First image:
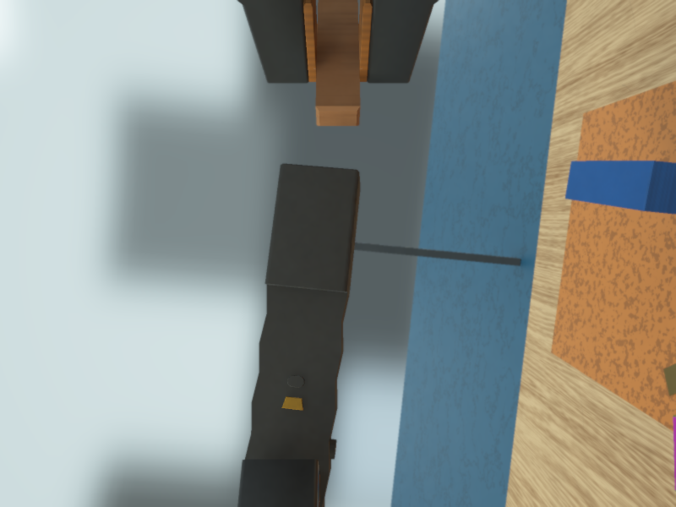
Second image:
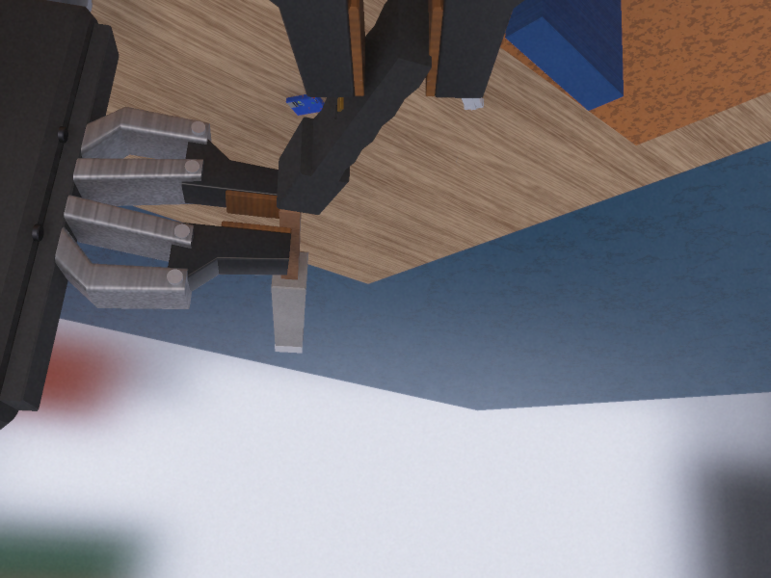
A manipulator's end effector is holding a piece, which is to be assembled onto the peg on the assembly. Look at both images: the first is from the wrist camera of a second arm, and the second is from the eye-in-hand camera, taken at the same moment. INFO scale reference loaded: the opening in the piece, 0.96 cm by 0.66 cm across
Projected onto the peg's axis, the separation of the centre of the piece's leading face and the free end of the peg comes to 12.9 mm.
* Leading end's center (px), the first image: (322, 176)
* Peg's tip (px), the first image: (338, 118)
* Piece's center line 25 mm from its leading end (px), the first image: (308, 294)
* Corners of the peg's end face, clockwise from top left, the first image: (319, 110), (356, 110), (356, 125), (319, 125)
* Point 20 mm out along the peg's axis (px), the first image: (338, 198)
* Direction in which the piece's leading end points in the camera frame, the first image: [0.11, -0.98, 0.16]
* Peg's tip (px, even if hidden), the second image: (290, 198)
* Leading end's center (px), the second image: (299, 186)
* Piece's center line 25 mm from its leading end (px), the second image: (326, 148)
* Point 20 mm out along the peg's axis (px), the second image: (291, 162)
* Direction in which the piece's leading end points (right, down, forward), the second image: [-0.40, 0.24, 0.88]
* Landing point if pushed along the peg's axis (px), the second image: (298, 208)
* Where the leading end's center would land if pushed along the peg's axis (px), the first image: (323, 126)
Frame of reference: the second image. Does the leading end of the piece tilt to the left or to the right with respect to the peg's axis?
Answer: Left
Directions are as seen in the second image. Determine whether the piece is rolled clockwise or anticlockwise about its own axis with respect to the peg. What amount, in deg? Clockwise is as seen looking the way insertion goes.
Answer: 3 degrees anticlockwise
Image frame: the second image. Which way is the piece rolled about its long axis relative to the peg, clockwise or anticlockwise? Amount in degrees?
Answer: 3 degrees anticlockwise
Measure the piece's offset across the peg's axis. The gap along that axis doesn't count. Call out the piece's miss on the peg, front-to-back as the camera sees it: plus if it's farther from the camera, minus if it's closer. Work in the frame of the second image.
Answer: -3.4 mm
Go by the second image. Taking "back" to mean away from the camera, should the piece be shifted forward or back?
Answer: back
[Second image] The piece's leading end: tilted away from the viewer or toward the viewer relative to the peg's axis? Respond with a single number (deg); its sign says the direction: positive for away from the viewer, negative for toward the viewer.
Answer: 7
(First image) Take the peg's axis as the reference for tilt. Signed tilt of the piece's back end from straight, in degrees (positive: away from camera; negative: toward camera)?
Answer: +16°
